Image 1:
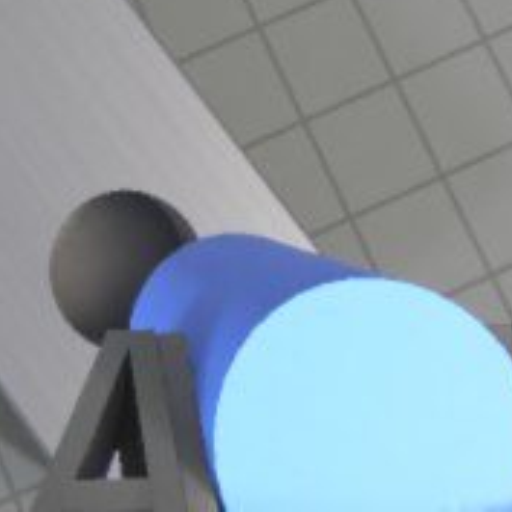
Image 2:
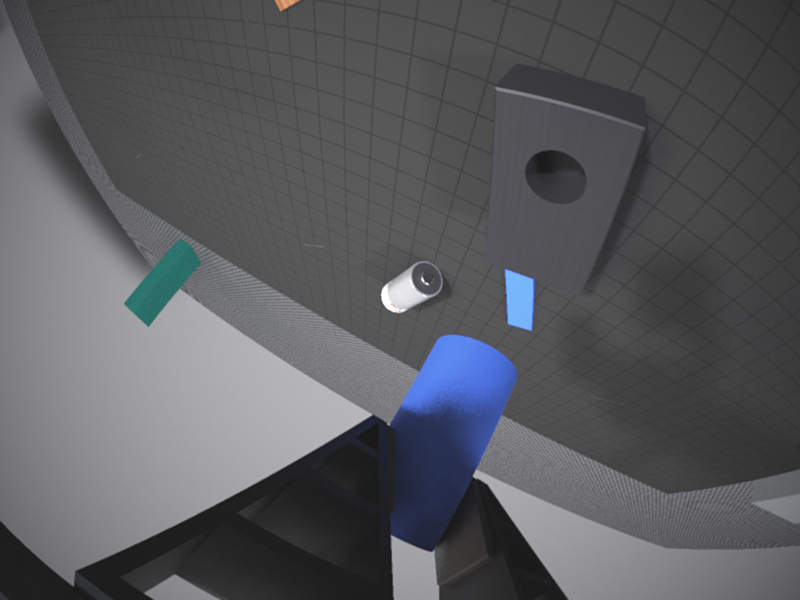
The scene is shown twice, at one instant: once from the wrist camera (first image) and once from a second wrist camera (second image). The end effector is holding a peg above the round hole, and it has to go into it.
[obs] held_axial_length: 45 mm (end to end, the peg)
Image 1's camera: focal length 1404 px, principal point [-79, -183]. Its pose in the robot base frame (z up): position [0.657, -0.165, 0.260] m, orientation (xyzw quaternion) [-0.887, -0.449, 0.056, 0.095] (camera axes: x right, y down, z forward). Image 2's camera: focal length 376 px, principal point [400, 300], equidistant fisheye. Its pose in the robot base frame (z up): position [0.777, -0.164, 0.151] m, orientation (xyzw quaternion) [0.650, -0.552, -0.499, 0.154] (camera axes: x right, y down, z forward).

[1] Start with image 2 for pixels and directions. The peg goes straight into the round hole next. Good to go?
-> Yes. It's lined up and straight, so guide it straight in.
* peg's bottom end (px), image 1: [240, 349]
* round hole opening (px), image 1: [127, 271]
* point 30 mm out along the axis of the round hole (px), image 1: [156, 292]
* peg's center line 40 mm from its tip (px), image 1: [356, 434]
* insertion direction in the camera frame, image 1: [0.01, 0.22, 0.98]
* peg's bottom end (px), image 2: [475, 362]
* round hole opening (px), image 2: [555, 178]
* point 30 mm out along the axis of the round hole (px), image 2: [536, 227]
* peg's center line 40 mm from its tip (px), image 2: [398, 509]
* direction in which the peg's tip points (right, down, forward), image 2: [0.48, -0.75, 0.46]
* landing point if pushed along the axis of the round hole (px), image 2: [554, 177]
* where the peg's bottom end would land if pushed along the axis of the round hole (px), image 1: [131, 270]
